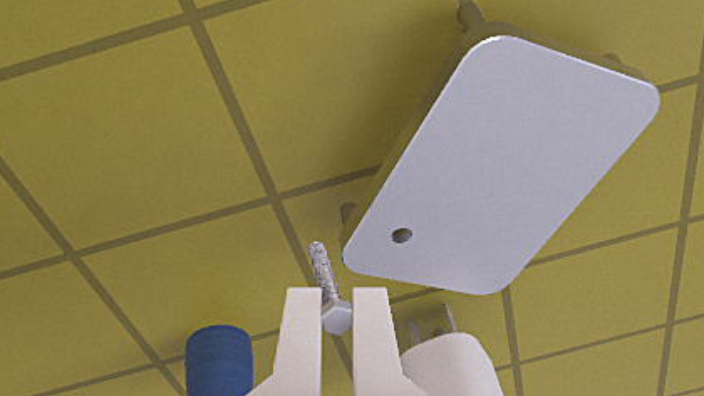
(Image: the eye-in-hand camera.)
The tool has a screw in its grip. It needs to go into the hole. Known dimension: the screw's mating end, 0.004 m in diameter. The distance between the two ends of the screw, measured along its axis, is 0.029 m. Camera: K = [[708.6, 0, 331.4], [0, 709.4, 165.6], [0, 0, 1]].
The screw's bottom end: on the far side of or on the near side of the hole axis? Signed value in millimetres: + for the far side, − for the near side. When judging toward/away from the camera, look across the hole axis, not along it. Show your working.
Tip at (316, 248), hole at (401, 235)
Gap along the axis ≈ 6.8 mm
Pushed straight in, it lands at (312, 227)
Its miss has a component of 27.3 px to the near side
Scale that way ≈ 2.74 px/mm
Offset = 27.3 / 2.74 = 10.0 mm
Final answer: -10.0
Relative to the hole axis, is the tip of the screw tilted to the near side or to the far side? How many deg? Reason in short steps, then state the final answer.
Tip at (316, 248)
20 mm back along its center line: (330, 296)
If it were straight, that would be at (327, 318)
The difference has a component of 17.6 px to the near side
At about 2.9 px/mm, that's 17.6 / 2.9 = 6.1 mm
Its back end leans asin(6.1 / 20) = 18° that way, so its tip points to the far side
Final answer: far side, 18°
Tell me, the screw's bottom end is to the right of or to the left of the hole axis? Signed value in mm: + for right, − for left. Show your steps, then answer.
Tip at (316, 248), hole at (401, 235)
Gap along the axis ≈ 6.8 mm
Pushed straight in, it lands at (312, 227)
Its miss has a component of 84.8 px left
Scale that way ≈ 4.08 px/mm
Offset = 84.8 / 4.08 = 20.8 mm
Final answer: -20.8
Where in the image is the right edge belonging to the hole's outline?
(412, 233)
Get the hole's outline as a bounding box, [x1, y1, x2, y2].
[390, 228, 412, 243]
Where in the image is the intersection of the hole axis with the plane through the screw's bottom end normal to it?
(407, 256)
